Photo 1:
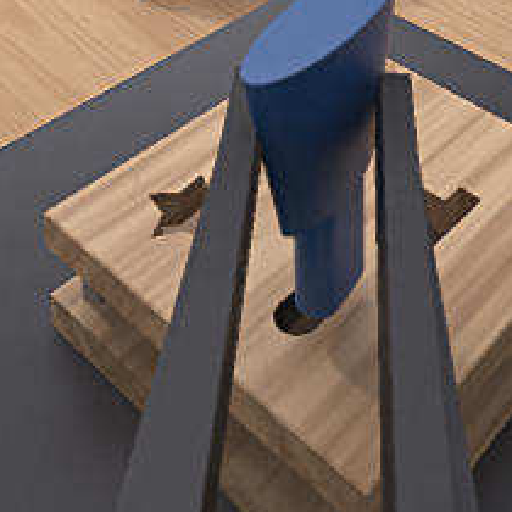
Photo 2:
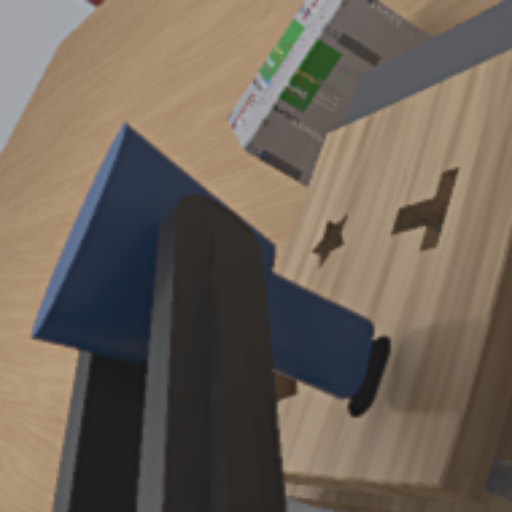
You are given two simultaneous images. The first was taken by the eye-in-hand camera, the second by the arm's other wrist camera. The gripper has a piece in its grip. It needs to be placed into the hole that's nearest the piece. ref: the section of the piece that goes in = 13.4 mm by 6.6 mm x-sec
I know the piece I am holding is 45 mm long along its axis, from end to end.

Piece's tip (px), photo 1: (330, 286)
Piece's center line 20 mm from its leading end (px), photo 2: (240, 305)
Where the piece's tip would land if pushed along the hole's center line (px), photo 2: (381, 371)
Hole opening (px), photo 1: (312, 301)
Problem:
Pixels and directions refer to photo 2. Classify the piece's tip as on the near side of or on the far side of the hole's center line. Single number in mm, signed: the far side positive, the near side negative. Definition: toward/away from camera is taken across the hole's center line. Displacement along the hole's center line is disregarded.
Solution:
-2.5
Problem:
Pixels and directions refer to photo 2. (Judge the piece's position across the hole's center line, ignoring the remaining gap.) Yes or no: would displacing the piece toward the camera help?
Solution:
No
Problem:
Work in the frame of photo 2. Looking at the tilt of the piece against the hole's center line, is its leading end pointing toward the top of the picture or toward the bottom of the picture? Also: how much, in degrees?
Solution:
1.2° up
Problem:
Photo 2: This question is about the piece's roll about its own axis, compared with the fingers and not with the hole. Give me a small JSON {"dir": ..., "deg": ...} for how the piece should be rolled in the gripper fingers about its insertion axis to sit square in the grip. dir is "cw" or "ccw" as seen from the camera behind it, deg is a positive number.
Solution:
{"dir": "ccw", "deg": 29.3}
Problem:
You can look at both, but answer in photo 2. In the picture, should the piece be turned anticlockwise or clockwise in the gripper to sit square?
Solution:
anticlockwise
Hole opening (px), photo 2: (369, 376)
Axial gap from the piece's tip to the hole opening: 4.6 mm
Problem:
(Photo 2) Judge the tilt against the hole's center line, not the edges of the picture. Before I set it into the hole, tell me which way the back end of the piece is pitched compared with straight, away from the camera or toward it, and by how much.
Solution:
Away from the camera by 3.9°
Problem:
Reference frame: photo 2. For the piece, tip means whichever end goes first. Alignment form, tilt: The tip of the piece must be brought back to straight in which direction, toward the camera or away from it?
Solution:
The tip must be brought back 3.9° away from the camera.
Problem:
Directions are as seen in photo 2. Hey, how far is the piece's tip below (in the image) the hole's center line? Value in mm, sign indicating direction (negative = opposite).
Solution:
-1.4
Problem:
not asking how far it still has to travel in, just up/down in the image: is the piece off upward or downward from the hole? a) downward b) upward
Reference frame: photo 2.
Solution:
b
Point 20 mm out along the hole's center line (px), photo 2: (261, 323)
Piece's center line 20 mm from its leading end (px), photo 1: (329, 173)
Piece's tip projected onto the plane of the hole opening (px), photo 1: (329, 309)
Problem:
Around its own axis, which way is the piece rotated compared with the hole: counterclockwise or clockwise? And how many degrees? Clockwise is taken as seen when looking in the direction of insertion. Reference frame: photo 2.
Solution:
10.6° counterclockwise
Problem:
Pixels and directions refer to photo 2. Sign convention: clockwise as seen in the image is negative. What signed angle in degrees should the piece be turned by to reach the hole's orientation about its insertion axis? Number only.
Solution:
-10.6
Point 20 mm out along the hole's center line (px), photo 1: (317, 196)
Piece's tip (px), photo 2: (357, 360)
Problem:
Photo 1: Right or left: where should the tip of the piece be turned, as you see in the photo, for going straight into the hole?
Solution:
left
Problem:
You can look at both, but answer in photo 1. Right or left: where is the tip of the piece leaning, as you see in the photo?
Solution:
right
